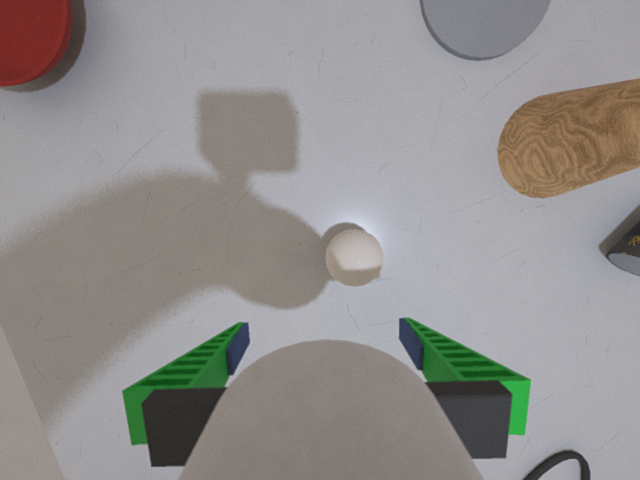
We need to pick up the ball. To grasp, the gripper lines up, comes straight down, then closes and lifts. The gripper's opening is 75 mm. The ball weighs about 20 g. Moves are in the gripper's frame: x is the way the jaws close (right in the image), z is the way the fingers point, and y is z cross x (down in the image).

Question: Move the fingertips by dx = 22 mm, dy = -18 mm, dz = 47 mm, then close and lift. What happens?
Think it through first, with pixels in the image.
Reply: Open fingertips: [300, 270] and [408, 267]
Their height above the table: 24 mm
Way in: clear.
The fingers overlap it by 16 mm from their tips.
Width at the pads: 38 mm
Once gripped, the pads press on it about 15° from head-on.
Weight: about 20 g
Center of mass: [353, 257], 7 mm horizontally from the middle of where it's gripped
The pads can hold that.
Answer: It's held firmly, and lifts cleanly.

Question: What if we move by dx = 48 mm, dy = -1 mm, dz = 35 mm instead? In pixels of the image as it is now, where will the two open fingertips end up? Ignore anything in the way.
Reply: [338, 298] and [453, 295]

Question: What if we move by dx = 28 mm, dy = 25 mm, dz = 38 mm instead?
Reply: [309, 335] and [419, 332]

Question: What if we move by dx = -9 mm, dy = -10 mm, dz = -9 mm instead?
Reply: [222, 324] and [386, 319]

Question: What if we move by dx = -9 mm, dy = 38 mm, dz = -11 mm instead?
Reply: [230, 418] and [386, 414]

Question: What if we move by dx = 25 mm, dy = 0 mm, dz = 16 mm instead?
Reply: [302, 316] and [433, 312]

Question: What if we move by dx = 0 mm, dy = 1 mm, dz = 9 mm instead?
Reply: [254, 325] and [393, 321]

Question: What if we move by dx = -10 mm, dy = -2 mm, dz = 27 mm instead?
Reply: [247, 306] and [368, 303]
